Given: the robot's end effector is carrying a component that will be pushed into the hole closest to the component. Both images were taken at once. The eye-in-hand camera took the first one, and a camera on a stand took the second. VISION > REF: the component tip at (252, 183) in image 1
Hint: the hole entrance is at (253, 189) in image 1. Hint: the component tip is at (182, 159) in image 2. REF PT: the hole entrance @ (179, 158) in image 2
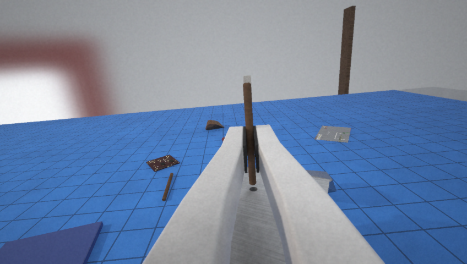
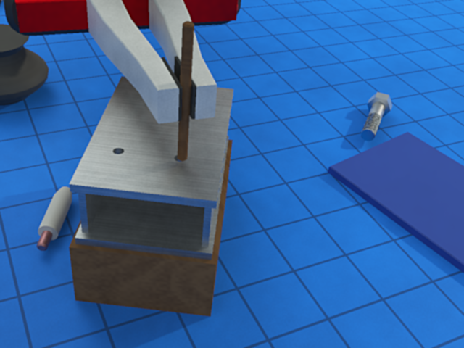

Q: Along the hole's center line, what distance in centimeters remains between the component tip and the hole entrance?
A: 0.17 cm
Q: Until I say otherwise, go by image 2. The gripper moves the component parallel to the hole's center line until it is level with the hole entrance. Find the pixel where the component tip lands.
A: (182, 162)
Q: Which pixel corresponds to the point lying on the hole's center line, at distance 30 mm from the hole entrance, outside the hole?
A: (182, 99)
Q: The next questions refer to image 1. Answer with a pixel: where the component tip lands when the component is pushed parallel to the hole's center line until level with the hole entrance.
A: (252, 186)
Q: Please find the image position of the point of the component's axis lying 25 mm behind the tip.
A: (250, 147)
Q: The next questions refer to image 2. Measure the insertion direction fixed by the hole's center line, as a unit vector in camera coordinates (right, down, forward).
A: [-0.09, 0.79, 0.61]
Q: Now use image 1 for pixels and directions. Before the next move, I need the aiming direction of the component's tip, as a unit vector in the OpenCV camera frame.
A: [0.08, 0.95, 0.31]
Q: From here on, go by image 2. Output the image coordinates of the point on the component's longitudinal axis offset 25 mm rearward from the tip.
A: (184, 109)
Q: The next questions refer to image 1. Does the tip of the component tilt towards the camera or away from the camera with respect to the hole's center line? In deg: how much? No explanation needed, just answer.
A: 0°
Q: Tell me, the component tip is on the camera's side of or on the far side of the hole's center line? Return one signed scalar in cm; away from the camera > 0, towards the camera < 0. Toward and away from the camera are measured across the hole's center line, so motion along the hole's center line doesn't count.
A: 0.32
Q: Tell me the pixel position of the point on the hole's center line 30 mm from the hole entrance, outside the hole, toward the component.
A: (250, 143)
